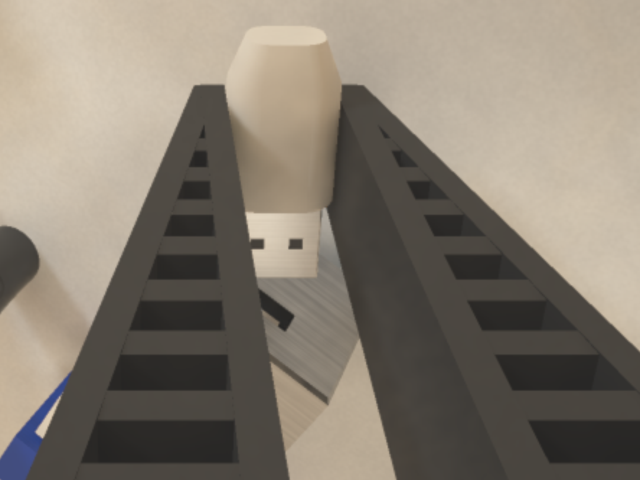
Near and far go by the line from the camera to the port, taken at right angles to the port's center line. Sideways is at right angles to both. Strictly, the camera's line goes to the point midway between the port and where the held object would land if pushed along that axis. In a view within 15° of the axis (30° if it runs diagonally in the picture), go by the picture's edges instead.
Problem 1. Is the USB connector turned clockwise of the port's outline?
No.
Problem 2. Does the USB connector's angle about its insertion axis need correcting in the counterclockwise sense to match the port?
No.
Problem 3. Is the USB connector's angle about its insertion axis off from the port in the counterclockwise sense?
Yes.
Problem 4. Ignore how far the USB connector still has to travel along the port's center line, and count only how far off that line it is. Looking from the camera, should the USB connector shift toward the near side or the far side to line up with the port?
Near side
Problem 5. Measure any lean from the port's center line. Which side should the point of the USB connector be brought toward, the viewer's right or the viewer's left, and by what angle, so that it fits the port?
The viewer's left, 28.6°
